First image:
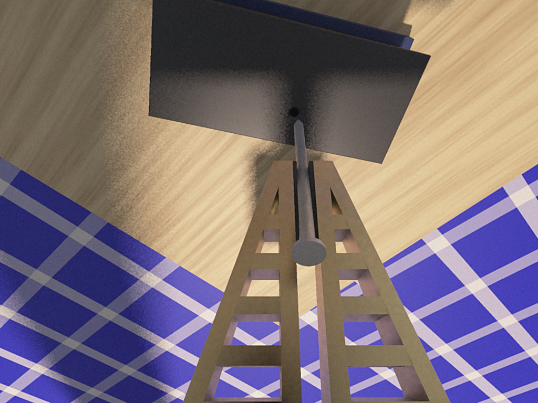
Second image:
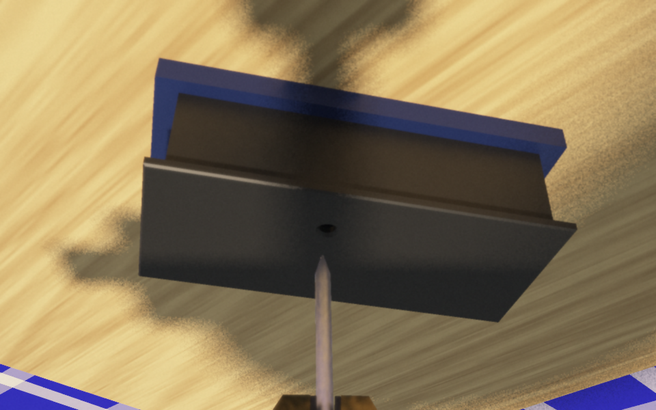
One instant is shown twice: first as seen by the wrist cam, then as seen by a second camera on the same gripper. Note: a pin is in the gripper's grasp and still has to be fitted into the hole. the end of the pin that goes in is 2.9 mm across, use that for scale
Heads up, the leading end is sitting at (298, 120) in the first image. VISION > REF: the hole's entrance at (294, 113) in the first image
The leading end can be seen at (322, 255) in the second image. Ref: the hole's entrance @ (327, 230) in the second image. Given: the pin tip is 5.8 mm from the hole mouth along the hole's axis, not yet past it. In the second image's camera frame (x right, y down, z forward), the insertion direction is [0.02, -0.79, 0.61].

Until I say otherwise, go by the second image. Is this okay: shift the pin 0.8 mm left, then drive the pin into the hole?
Not yet. That move goes the wrong way. Shift the pin 0.8 mm right. Then slide it straight in.

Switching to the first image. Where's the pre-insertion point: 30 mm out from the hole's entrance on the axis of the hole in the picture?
(301, 155)

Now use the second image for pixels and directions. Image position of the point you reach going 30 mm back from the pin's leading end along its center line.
(324, 405)

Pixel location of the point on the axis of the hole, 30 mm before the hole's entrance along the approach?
(324, 373)

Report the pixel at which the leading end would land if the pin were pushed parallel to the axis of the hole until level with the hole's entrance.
(323, 230)

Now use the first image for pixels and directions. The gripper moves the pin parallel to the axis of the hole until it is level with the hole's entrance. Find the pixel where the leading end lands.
(296, 113)
